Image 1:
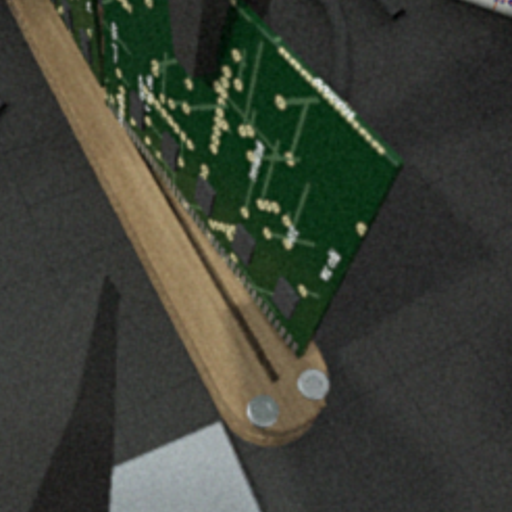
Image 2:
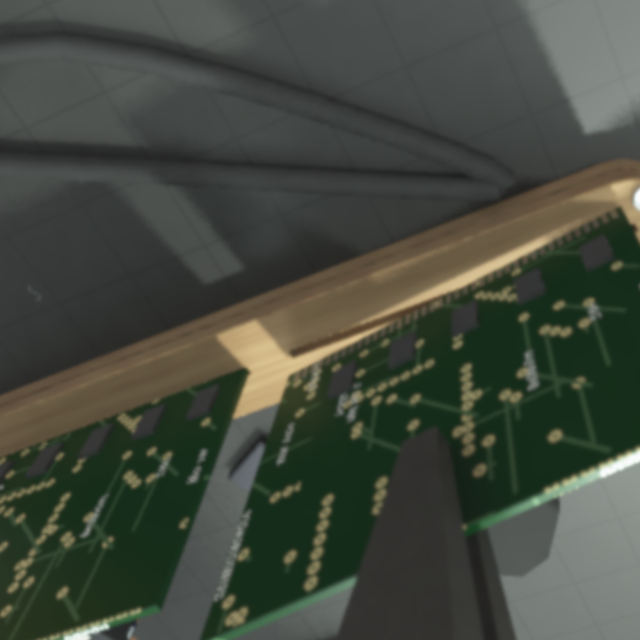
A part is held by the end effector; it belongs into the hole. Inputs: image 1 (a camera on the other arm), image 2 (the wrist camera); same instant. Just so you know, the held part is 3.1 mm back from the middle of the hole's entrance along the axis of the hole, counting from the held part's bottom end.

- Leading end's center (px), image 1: [193, 216]
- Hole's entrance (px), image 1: [187, 229]
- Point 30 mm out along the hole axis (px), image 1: [190, 147]
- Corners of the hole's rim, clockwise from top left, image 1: [118, 117], [125, 115], [276, 372], [268, 377]
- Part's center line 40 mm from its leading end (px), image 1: [211, 95]
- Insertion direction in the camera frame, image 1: [-0.04, 0.60, 0.80]
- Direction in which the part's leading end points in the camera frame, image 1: [-0.10, 0.61, 0.79]
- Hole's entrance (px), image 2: [456, 293]
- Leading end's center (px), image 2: [448, 296]
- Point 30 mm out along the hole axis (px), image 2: [457, 386]
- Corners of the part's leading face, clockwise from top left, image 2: [295, 371], [612, 209], [615, 215], [299, 376]
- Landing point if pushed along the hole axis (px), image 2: [448, 288]
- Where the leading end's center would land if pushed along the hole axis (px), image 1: [193, 223]

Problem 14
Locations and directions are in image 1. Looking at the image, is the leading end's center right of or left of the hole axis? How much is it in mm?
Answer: Right, 1.2 mm

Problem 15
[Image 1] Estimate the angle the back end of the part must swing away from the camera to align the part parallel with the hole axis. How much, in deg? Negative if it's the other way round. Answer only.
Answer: -0.5

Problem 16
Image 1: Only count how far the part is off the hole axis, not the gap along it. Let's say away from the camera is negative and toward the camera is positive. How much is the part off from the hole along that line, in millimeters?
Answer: -1.6 mm

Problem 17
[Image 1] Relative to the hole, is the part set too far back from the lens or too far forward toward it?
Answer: Too far back from the lens, 1.6 mm.

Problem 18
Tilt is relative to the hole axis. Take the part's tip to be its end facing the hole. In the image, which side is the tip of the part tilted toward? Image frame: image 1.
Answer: Left

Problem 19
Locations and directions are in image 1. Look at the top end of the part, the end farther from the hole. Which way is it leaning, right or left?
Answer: Right

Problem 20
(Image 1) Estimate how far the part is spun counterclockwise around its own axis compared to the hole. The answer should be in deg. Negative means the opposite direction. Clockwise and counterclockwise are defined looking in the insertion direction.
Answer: 6.7

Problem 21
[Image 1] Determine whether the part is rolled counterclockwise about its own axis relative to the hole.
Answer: Yes
